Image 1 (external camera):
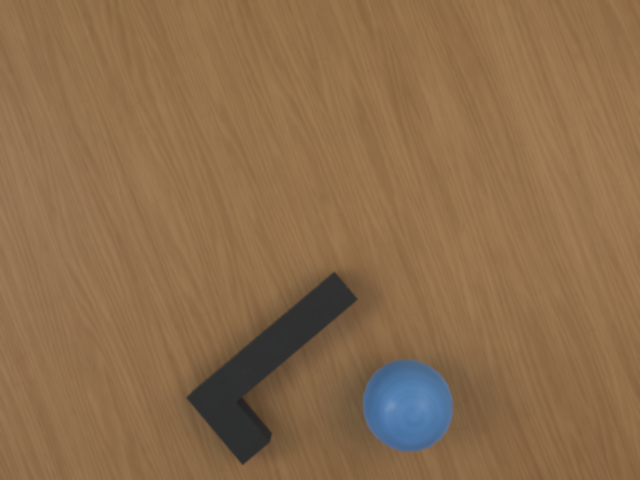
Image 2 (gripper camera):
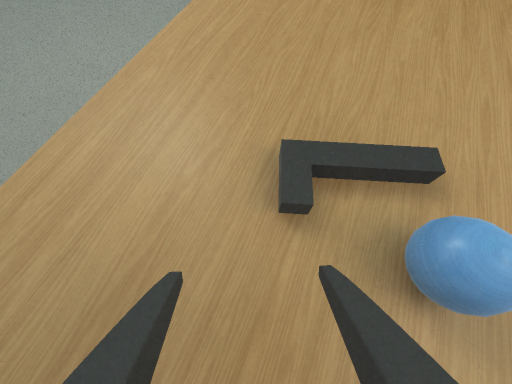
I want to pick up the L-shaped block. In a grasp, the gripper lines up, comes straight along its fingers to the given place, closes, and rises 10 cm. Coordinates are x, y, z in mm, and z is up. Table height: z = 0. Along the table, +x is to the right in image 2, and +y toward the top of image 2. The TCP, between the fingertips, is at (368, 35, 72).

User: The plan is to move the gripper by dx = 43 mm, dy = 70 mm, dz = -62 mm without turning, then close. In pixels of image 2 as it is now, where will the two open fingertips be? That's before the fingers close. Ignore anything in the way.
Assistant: (255, 205) and (337, 202)

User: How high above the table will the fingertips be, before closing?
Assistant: 9 mm

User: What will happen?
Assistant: It's held firmly, and lifts cleanly.
